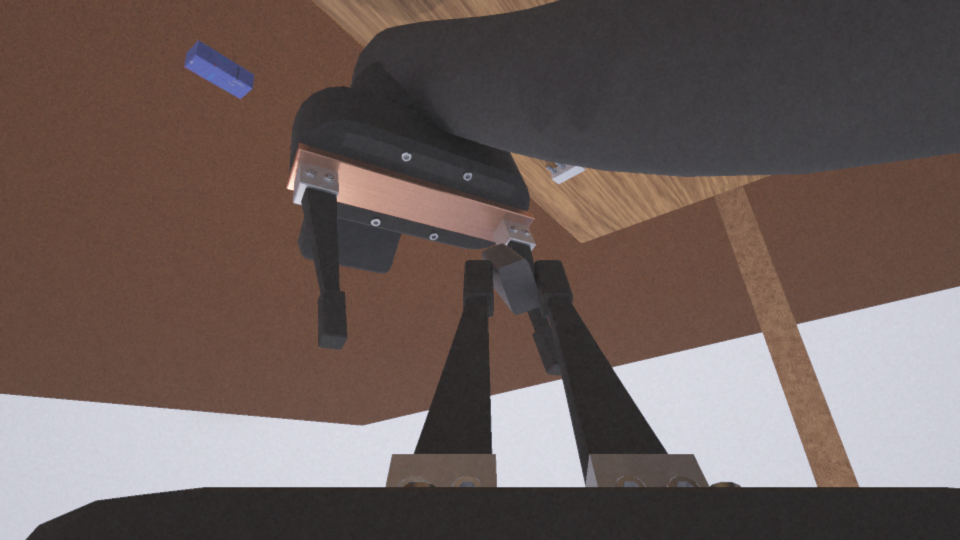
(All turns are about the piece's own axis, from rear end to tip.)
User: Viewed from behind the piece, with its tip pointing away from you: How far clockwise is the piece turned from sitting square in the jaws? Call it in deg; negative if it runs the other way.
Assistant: -20

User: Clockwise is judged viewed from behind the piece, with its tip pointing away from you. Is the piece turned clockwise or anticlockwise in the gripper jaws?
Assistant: anticlockwise

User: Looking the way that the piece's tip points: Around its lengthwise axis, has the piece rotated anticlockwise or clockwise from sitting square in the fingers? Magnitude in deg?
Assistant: anticlockwise, 20 degrees

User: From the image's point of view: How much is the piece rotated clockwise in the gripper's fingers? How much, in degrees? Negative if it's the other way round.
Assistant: -20
